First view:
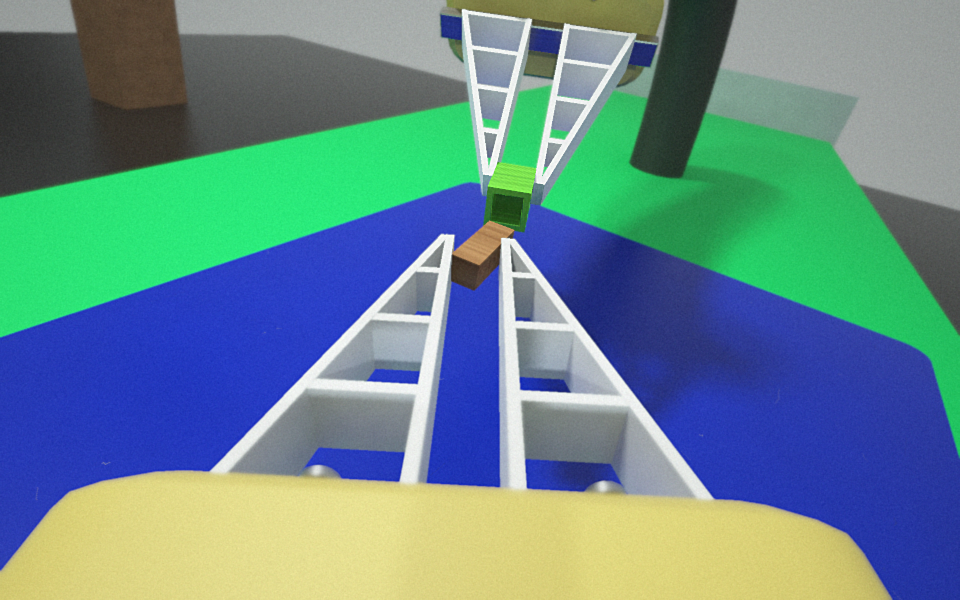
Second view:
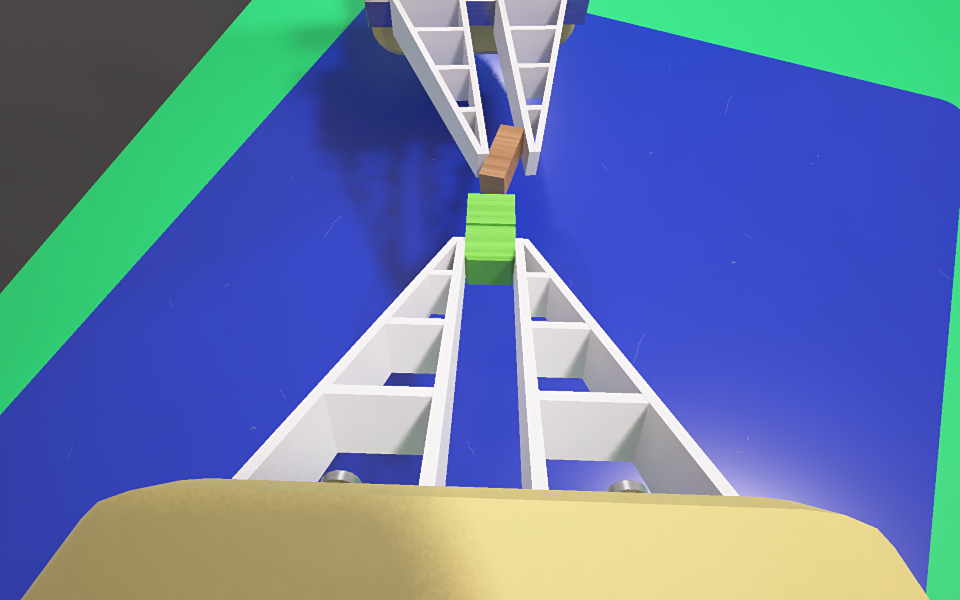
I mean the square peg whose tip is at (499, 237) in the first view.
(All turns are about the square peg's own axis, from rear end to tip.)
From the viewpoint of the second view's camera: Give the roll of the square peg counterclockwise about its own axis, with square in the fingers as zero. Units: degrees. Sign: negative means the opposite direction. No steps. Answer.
7
